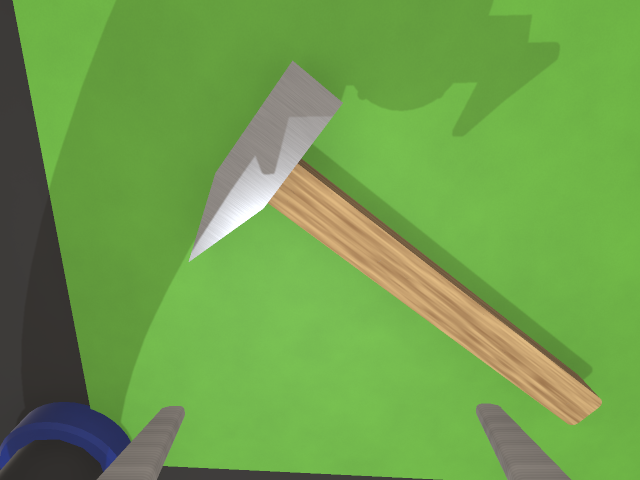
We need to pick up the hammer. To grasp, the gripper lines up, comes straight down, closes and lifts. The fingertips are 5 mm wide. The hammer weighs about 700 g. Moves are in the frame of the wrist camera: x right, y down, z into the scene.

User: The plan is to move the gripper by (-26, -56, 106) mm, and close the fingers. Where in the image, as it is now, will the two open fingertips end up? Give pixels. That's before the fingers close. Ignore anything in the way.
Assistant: (205, 226) and (351, 223)

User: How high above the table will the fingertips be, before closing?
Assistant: 18 mm

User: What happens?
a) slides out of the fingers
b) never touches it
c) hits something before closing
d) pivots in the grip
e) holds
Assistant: c

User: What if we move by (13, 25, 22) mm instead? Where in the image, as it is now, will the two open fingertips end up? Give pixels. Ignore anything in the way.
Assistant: (246, 455) and (488, 454)

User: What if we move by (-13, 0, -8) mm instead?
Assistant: (126, 425) and (440, 423)

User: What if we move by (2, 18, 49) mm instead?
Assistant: (230, 401) and (430, 399)

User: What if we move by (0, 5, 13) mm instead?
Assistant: (199, 408) and (458, 407)

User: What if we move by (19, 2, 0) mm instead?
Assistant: (250, 419) and (542, 417)
